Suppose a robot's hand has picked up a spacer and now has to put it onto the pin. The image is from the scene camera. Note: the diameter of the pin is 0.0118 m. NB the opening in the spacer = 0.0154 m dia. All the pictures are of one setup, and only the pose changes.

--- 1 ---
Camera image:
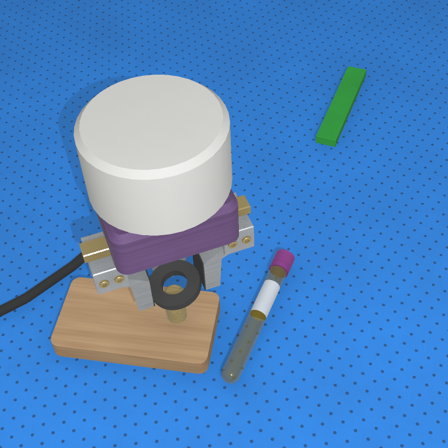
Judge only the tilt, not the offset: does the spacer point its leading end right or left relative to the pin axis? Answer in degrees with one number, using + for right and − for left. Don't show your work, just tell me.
9
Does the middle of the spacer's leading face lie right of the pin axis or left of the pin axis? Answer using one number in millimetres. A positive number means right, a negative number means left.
1.6
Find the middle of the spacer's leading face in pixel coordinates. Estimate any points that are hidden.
[175, 286]

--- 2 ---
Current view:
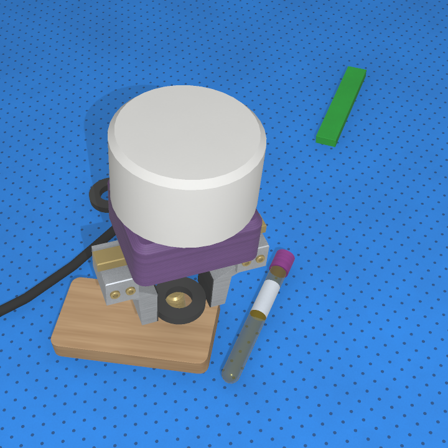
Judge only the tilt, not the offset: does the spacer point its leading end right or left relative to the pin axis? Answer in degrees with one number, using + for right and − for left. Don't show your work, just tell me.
-7
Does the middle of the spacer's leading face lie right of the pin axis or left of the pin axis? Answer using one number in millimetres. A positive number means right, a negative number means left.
1.9
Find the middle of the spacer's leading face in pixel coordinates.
[178, 302]

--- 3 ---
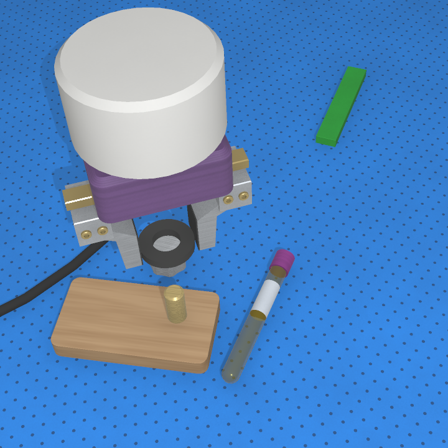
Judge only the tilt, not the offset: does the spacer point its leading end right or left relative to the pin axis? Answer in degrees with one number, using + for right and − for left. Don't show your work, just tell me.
0
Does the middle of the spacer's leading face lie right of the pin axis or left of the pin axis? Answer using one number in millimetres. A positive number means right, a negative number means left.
0.0
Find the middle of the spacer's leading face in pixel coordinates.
[167, 246]

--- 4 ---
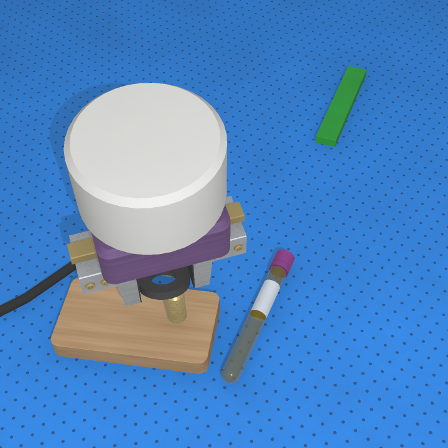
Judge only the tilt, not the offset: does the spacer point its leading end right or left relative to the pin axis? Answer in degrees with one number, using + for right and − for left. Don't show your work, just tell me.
-3
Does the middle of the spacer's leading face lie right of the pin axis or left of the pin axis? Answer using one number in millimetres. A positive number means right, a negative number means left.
-4.9
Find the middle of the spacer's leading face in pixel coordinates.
[163, 283]

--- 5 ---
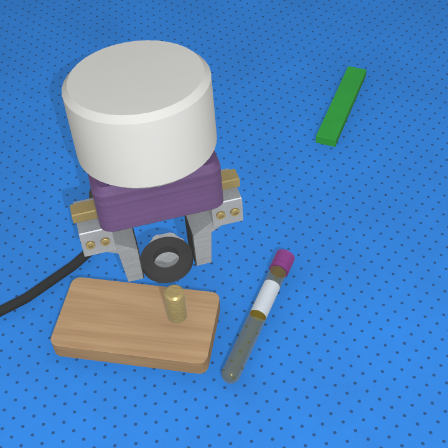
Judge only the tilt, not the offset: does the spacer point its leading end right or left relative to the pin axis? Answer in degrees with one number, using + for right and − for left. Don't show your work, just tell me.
2
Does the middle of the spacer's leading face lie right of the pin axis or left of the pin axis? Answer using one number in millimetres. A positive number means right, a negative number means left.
-1.2
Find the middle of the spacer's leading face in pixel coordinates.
[167, 262]

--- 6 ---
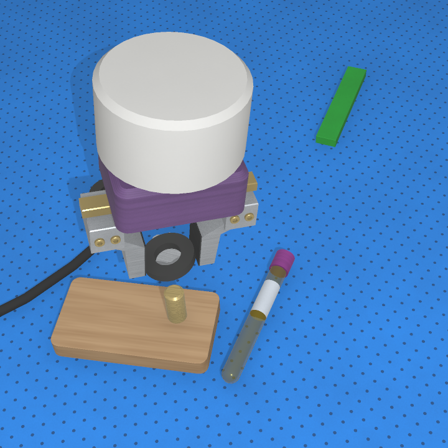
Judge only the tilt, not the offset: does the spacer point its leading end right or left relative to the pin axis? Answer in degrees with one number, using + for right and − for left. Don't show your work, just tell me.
7
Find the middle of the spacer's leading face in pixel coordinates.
[169, 259]
